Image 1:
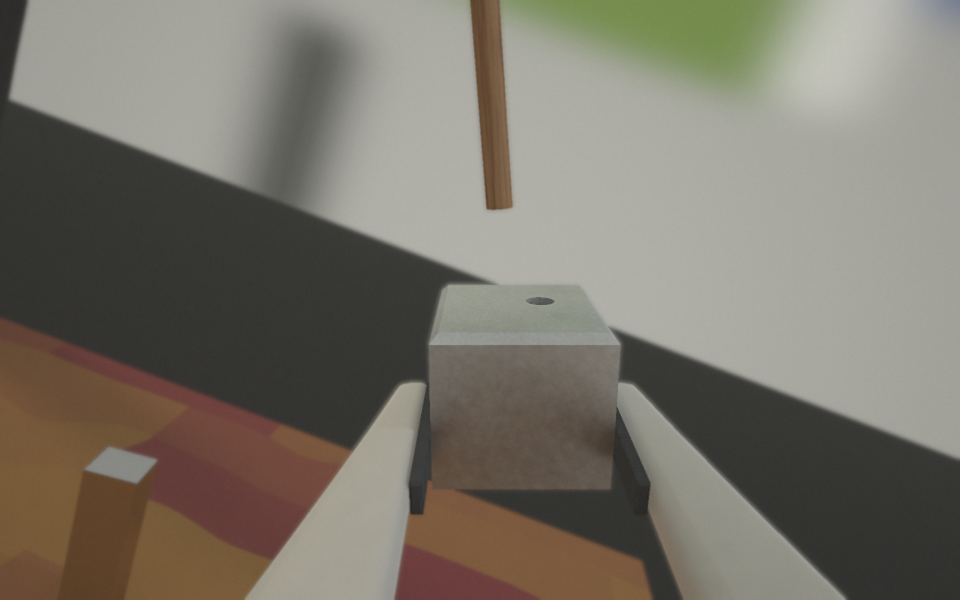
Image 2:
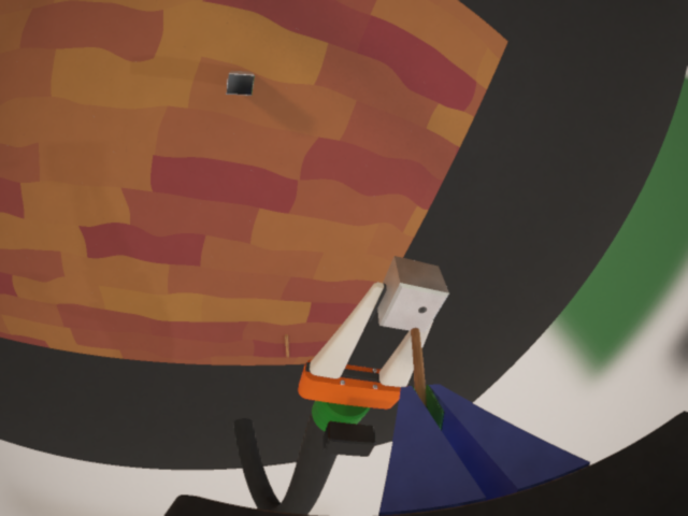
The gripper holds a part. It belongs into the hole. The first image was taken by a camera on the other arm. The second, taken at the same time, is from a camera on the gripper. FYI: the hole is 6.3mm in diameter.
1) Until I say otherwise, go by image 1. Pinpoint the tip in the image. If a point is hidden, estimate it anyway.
x=499, y=207

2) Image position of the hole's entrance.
x=540, y=301

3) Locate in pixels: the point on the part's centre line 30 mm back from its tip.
x=488, y=54

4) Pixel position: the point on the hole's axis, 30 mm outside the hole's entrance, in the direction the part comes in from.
x=544, y=160

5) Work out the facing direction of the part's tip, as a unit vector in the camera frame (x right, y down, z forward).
[0.08, 0.95, 0.30]

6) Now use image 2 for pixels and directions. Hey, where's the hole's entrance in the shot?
x=422, y=310

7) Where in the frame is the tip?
x=415, y=330

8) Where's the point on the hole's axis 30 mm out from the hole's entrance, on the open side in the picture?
x=431, y=344

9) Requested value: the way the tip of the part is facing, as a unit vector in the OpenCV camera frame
[0.09, -0.56, 0.83]

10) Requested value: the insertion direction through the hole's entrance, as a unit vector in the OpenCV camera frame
[0.01, -0.56, 0.83]

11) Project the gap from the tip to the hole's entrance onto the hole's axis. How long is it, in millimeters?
20 mm

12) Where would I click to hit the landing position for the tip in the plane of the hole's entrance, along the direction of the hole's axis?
x=410, y=307

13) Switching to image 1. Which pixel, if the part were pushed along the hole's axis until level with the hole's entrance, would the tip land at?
x=498, y=301

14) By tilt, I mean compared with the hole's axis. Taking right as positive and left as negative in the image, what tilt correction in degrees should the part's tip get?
-5°

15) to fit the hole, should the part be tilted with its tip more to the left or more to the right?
left

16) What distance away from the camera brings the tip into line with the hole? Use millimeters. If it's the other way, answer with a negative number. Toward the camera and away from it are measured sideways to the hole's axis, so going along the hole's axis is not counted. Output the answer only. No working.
1

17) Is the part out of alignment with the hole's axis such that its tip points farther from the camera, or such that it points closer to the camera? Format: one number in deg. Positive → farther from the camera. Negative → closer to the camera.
2
